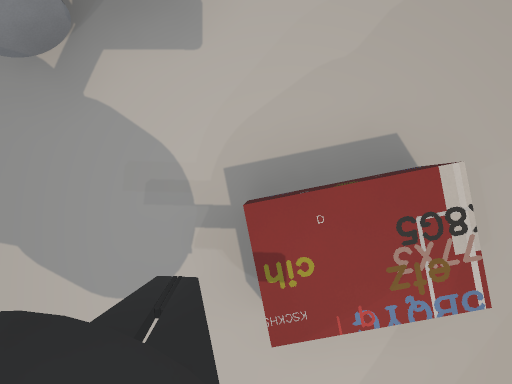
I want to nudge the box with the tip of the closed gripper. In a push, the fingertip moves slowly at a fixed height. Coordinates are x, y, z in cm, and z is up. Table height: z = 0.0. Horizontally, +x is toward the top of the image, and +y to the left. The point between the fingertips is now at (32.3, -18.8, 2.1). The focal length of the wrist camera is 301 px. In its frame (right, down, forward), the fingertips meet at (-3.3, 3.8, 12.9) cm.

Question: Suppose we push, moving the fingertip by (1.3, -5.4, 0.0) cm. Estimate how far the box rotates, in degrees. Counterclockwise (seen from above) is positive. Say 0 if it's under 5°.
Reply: 0

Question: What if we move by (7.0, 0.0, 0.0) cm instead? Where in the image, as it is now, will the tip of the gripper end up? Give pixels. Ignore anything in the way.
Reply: (177, 115)

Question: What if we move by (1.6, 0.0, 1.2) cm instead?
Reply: (169, 248)

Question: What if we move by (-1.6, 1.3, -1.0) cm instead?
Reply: (156, 307)

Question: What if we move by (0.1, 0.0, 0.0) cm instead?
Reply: (178, 277)

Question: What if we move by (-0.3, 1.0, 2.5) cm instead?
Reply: (127, 311)

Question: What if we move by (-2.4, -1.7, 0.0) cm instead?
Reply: (218, 335)
